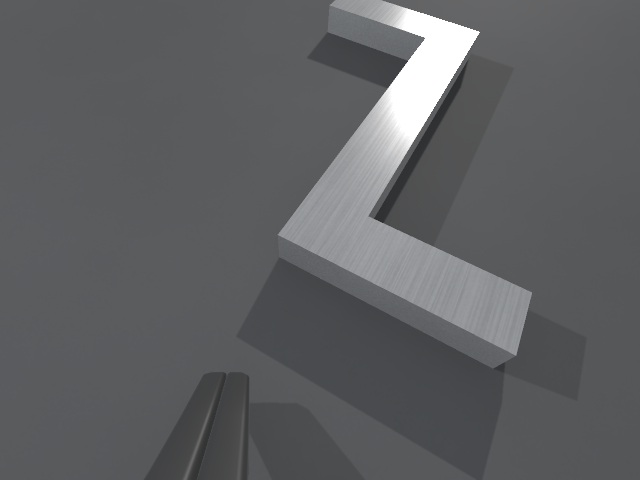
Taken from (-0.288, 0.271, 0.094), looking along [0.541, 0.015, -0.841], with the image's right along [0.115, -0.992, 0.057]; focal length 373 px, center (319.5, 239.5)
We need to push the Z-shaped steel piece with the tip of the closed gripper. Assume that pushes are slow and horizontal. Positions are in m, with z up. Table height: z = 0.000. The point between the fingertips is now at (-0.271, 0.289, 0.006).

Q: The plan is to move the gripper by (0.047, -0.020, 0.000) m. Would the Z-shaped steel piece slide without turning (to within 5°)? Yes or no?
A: Yes

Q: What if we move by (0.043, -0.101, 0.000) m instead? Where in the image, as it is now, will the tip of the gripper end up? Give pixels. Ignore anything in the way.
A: (621, 268)
